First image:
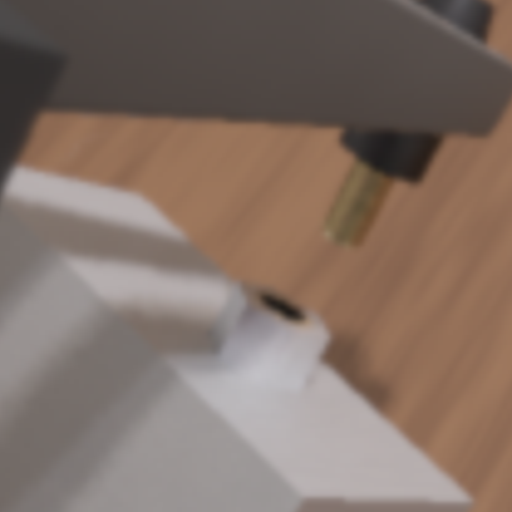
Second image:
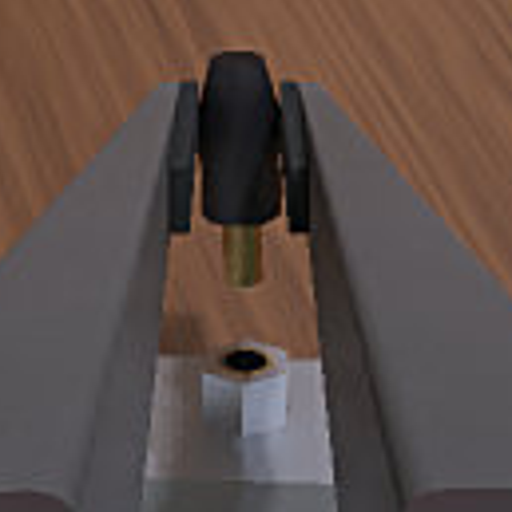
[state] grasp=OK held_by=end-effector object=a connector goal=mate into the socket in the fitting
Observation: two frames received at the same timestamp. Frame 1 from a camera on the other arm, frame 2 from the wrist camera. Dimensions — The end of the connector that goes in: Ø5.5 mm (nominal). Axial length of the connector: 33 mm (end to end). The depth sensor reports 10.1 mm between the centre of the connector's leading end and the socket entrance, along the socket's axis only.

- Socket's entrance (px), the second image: (245, 361)
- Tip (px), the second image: (243, 283)
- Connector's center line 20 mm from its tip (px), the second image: (239, 149)
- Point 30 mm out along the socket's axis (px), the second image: (245, 157)
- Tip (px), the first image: (339, 241)
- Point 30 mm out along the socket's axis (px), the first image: (405, 92)
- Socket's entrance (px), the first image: (283, 309)
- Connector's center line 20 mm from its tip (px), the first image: (414, 93)
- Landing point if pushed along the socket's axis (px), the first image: (299, 310)

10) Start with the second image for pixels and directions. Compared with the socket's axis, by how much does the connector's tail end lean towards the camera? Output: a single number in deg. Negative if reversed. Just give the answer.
+1

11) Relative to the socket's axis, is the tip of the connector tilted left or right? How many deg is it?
2° right

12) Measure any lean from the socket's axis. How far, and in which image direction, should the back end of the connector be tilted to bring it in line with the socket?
2° to the right

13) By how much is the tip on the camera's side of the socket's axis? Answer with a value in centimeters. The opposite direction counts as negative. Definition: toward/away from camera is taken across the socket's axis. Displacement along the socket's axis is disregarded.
-0.35

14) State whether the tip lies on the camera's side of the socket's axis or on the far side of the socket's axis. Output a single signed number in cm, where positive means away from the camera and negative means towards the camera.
+0.35
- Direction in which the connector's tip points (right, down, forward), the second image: [0.03, 0.97, 0.24]
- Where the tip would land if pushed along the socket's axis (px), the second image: (243, 349)

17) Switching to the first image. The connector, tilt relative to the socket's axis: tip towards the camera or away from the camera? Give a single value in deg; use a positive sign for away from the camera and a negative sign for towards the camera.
0

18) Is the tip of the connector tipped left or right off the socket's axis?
Right
